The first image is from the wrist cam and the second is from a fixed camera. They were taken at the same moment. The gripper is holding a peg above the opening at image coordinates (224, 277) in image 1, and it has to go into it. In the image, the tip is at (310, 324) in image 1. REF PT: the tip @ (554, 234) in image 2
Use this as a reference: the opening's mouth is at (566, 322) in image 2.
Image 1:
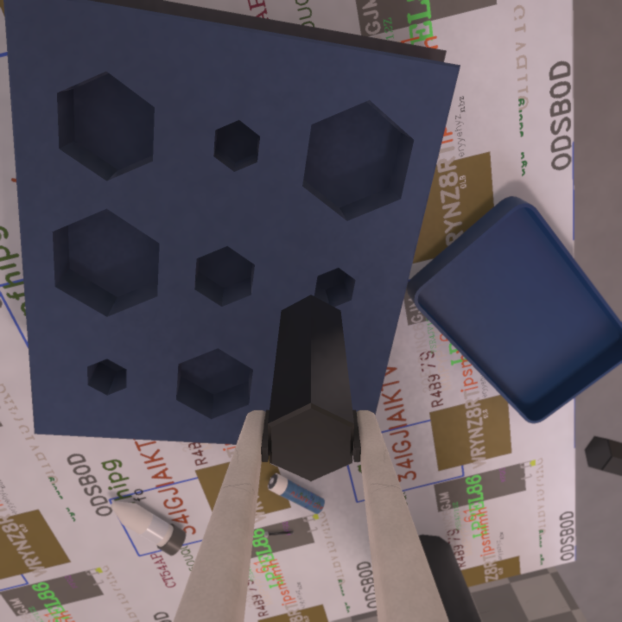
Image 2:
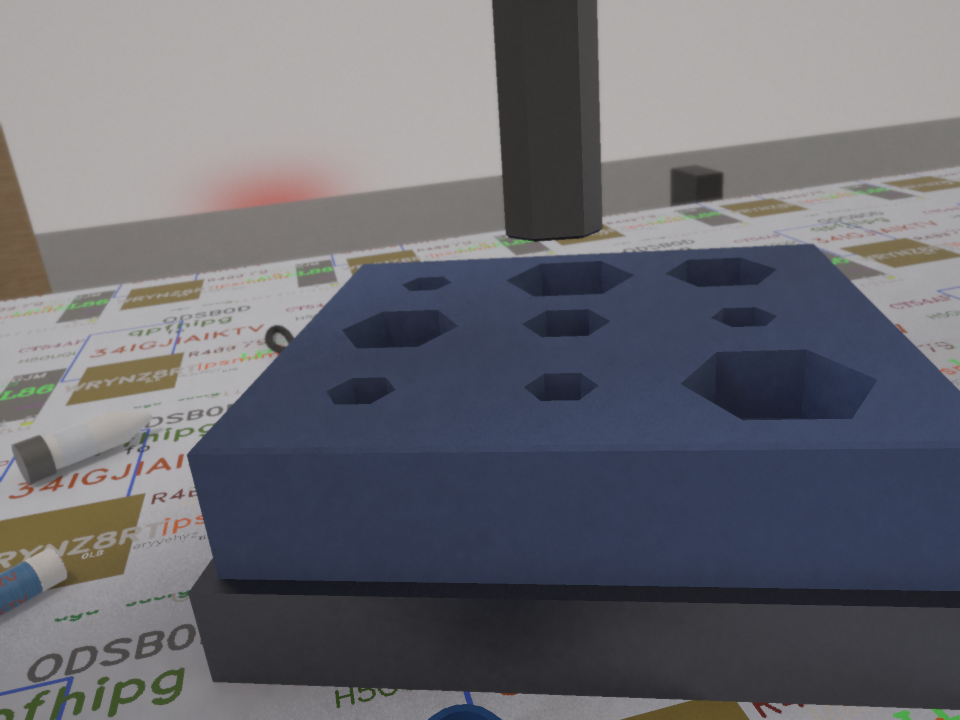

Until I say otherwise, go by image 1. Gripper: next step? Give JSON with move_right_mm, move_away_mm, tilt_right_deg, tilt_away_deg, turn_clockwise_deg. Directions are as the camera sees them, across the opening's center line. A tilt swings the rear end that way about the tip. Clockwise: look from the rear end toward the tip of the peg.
{"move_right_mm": -40.6, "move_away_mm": -8.3, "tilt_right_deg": 6, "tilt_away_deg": 1, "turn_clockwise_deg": 9}
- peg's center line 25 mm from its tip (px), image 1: (310, 351)
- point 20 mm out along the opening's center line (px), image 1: (223, 292)
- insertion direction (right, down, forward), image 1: [-0.10, -0.43, 0.90]
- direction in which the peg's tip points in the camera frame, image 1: [0.00, -0.42, 0.91]
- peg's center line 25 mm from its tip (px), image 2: (551, 154)
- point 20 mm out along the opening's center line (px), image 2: (563, 273)
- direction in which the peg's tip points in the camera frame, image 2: [0.07, 0.96, 0.29]
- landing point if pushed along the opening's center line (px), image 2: (560, 364)
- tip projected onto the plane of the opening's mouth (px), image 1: (302, 286)
